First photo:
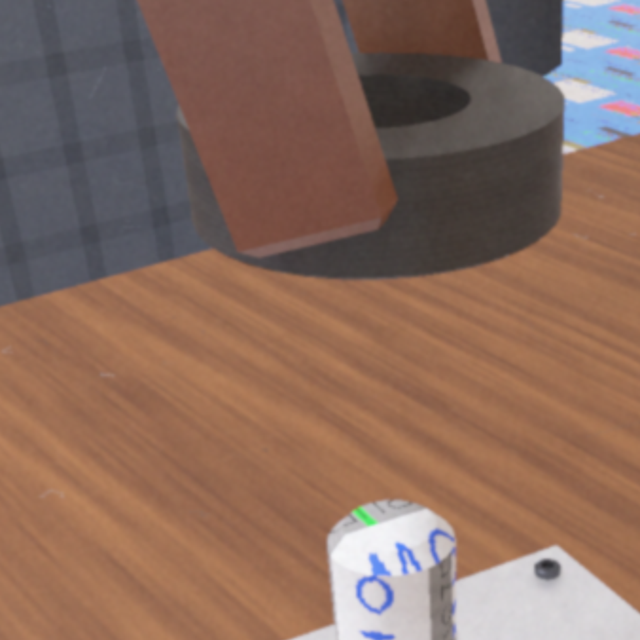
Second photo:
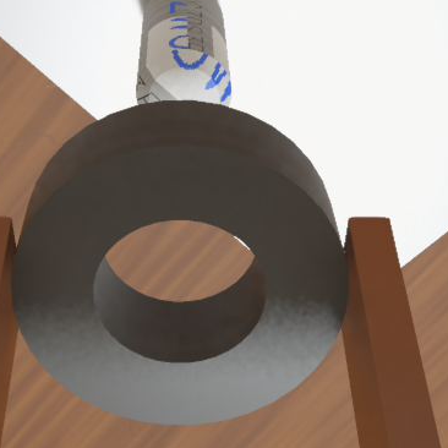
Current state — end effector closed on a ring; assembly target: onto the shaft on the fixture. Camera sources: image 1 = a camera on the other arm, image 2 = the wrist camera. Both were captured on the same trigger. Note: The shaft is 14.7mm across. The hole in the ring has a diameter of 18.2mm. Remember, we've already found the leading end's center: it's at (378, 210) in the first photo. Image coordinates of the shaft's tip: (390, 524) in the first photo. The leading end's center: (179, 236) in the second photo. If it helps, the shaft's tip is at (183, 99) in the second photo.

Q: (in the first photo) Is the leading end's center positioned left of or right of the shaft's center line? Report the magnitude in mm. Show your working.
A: Leading end at (378, 210), shaft at (390, 524)
Gap along the axis ≈ 35.3 mm
Pushed straight on, it lands at (396, 522)
Its miss has a component of 6.0 px right
Scale that way ≈ 8.78 px/mm
Offset = 6.0 / 8.78 = 0.7 mm
Answer: Right, 0.7 mm
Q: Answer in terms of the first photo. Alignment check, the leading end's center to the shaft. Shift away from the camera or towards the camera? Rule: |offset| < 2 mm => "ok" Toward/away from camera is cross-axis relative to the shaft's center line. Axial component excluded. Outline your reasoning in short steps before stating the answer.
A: The first photo: leading end at (378, 210), shaft at (390, 524)
The second photo: leading end at (179, 236), shaft at (183, 99)
Let g be the gap along the axis, d the offset away from the first photo's camera, and s the offset to the right in the first photo
s ≈ 0.7 mm
In the first photo it looks 30.1 mm out along the axis: 0.85 g + 0.53 d = 30.1
In the second photo it looks -0.6 mm across the axis (right is positive): -0.95 d - 0.31 s = -0.6
Solving: g = 35.2 mm, d = 0.4 mm
Answer: ok
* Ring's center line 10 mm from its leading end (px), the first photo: (372, 100)
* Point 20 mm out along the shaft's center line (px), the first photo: (380, 360)
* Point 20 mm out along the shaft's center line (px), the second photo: (184, 169)
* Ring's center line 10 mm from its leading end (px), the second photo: (179, 293)
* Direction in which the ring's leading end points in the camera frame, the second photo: [0.00, -0.34, 0.94]
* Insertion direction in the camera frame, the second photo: [0.00, -0.34, 0.94]
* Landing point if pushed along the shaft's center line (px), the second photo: (179, 95)
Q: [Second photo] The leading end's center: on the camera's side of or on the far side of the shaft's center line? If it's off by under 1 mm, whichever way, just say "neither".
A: neither
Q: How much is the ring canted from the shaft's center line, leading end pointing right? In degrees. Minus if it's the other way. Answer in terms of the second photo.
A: 0
